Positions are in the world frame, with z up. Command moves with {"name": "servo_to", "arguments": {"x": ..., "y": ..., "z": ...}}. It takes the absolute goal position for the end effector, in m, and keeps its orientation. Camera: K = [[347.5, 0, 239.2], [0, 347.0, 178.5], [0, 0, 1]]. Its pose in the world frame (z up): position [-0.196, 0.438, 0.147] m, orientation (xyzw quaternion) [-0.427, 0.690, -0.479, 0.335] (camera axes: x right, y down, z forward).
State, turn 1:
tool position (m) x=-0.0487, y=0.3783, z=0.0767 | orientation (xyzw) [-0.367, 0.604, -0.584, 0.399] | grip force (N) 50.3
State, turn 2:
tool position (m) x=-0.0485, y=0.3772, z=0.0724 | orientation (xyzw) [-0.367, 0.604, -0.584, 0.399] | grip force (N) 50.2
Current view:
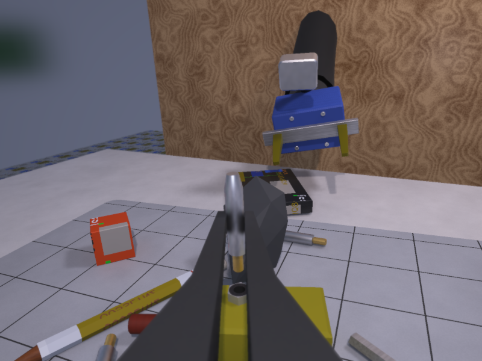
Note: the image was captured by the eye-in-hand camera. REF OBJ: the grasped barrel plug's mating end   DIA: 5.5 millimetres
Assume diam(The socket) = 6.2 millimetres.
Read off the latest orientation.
[-0.367, 0.604, -0.584, 0.399]
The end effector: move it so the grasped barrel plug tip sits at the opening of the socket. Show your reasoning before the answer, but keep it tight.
Now at x=-0.0485, y=0.3772, z=0.0724
Move by x=-0.0027, y=0.0013, z=-0.0096
x: -0.0485 - 0.0027 = -0.0512
y: 0.3772 + 0.0013 = 0.3785
z: 0.0724 - 0.0096 = 0.0628
Answer: {"name": "servo_to", "arguments": {"x": -0.0512, "y": 0.3785, "z": 0.0628}}
